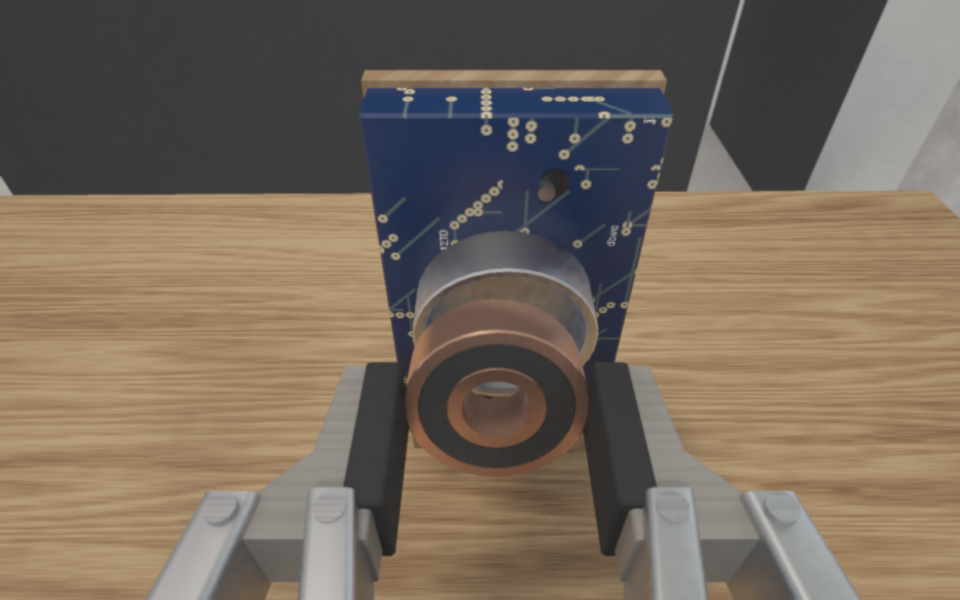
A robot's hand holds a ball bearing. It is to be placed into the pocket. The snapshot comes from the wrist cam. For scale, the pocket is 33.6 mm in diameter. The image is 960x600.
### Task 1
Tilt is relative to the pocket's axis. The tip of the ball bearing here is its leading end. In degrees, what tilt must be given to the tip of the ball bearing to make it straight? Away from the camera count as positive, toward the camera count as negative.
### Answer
-14°

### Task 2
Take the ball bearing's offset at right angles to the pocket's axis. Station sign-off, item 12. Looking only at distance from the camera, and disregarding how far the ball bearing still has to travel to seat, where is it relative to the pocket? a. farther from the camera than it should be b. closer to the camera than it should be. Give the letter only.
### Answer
b

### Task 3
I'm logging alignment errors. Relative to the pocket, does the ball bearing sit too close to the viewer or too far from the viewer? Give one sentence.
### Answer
It sits too close to the viewer.

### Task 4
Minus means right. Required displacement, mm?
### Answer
-2.1 mm

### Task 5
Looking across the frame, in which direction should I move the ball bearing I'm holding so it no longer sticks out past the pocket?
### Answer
To the right.
